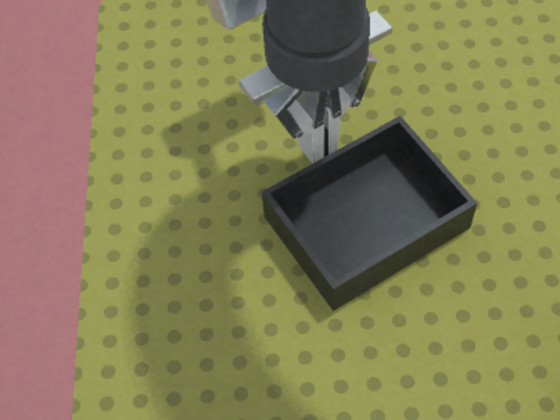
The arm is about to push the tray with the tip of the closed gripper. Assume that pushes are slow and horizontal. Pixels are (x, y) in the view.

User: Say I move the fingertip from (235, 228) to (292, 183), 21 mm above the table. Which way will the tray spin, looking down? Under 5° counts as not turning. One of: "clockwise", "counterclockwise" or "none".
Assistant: clockwise
